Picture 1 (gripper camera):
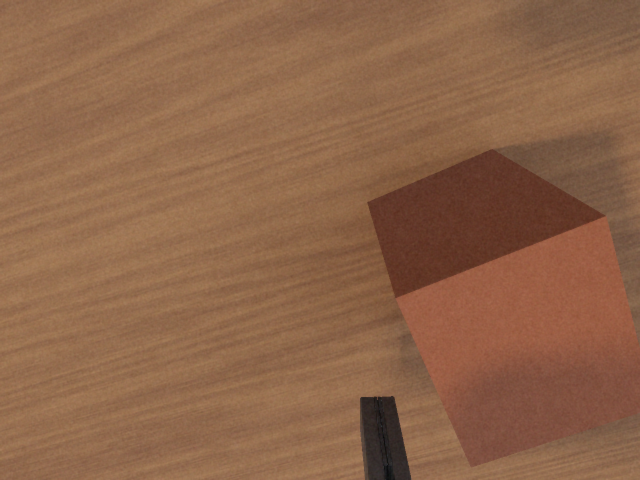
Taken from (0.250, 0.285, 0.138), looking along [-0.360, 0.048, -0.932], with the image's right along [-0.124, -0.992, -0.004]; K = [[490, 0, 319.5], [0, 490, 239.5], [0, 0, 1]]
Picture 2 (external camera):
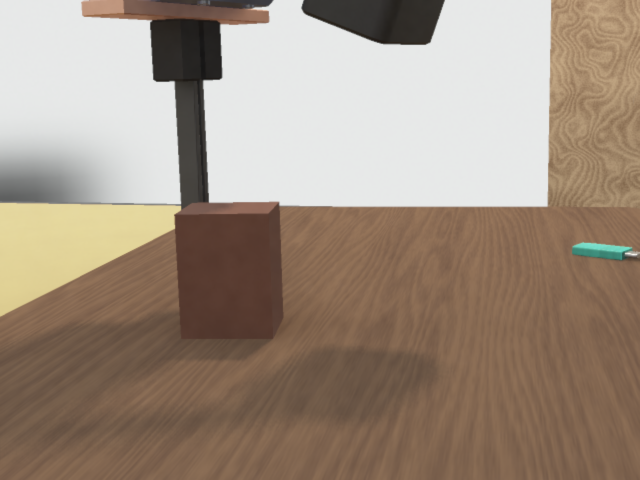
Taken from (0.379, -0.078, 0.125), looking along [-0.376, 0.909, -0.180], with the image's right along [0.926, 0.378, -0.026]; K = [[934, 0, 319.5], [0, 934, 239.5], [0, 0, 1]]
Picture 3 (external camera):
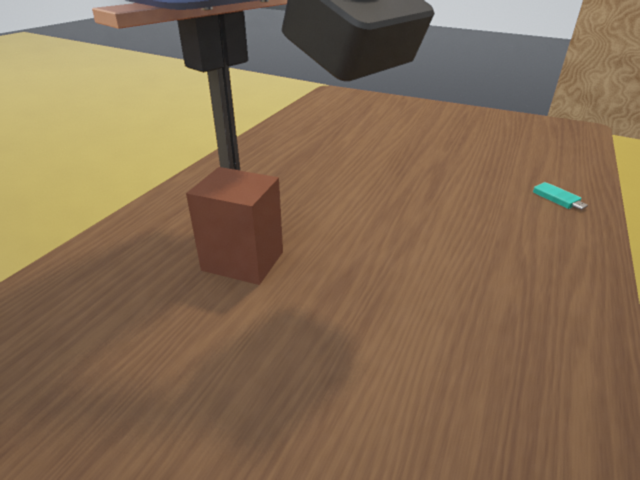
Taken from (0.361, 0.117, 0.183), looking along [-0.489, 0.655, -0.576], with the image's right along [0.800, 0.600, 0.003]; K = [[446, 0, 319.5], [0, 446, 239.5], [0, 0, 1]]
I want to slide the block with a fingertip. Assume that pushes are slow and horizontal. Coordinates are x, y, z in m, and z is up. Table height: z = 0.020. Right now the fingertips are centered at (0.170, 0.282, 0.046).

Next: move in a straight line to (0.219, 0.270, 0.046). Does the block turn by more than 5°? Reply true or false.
true

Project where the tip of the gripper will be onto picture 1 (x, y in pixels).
(418, 206)

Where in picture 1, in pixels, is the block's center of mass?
(483, 285)

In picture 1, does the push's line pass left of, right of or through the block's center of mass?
Left of it

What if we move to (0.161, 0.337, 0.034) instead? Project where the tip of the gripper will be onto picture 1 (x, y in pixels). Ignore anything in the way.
(171, 429)

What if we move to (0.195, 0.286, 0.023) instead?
(345, 275)
